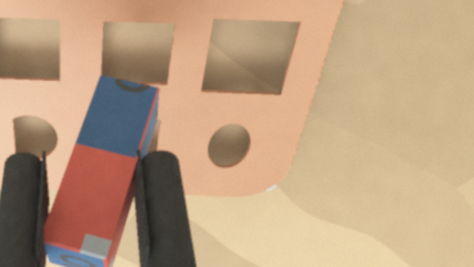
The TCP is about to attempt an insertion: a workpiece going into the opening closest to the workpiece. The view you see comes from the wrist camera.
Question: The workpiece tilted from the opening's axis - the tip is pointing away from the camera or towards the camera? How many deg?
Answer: towards, 22°
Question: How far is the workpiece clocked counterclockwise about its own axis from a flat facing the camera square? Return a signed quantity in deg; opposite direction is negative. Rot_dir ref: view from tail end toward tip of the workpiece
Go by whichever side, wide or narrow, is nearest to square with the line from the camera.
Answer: 10
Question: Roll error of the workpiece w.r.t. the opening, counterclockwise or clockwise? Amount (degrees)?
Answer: counterclockwise, 1°
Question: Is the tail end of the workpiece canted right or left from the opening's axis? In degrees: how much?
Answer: left, 17°
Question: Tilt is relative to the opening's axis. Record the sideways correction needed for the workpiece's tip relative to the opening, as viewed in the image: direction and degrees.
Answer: Left, 17°
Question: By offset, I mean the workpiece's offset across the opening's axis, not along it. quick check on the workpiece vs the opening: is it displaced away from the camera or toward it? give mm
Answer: away from the camera, 1 mm
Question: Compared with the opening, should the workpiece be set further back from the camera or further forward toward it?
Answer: Further forward
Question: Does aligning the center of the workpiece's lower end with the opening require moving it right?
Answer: yes
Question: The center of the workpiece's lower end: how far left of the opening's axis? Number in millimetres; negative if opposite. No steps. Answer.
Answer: 2
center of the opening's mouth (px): [136, 54]
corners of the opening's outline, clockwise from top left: [103, 21], [175, 23], [167, 85], [100, 82]
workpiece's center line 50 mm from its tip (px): [76, 258]
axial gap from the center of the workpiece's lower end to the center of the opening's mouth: 22 mm
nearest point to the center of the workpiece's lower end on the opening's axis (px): [138, 94]
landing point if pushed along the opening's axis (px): [129, 57]
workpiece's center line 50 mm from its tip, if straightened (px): [133, 222]
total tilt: 28°
